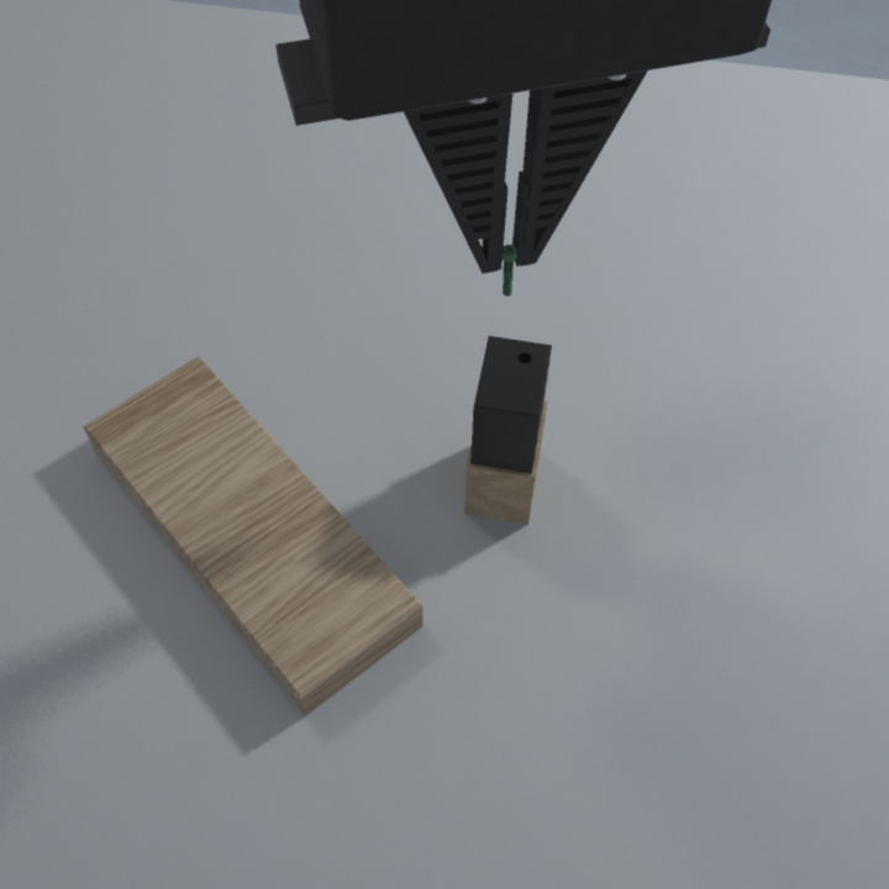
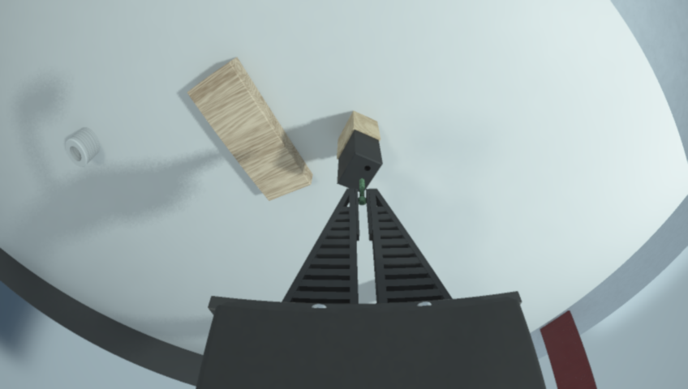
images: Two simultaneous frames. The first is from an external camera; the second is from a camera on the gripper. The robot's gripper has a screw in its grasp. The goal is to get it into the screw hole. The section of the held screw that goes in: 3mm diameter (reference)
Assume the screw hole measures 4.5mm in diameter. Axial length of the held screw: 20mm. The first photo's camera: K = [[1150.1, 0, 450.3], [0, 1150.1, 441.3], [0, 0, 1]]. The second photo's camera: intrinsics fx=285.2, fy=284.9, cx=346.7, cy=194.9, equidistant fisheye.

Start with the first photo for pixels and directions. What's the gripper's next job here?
Move the screw 7.3 mm right and 5.8 mm towards the camera. Then slide it straight in.
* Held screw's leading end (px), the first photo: (507, 292)
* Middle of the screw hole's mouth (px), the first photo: (524, 358)
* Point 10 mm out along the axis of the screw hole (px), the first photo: (526, 339)
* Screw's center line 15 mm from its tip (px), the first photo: (508, 260)
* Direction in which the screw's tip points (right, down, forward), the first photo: [0.02, 0.53, 0.85]
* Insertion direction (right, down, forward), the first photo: [-0.01, 0.54, 0.84]
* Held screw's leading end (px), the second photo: (361, 180)
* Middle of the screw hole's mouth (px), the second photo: (367, 168)
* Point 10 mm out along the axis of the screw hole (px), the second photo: (368, 177)
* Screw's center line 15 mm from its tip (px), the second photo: (362, 197)
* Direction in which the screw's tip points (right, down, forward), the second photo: [0.04, -0.65, 0.76]
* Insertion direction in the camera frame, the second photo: [0.01, -0.64, 0.77]
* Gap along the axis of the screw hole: 24.6 mm
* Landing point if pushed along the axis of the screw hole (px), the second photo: (360, 158)
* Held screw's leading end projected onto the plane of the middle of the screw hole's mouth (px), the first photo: (503, 341)
